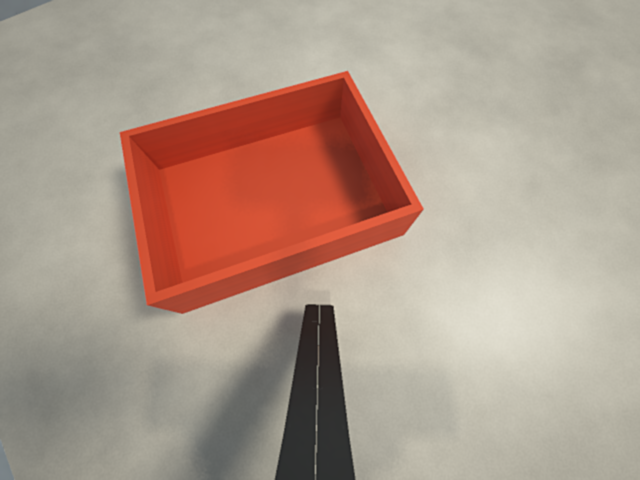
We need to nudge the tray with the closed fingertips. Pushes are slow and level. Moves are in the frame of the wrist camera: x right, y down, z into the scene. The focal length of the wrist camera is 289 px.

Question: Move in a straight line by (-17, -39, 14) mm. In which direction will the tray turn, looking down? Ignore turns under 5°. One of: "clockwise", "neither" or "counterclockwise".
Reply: neither

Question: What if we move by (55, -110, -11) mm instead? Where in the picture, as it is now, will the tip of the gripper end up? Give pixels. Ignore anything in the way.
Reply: (452, 51)

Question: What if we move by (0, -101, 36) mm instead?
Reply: (319, 120)

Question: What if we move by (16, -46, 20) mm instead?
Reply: (350, 212)

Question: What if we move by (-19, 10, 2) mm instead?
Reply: (277, 330)

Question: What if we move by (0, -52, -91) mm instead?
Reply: (317, 91)
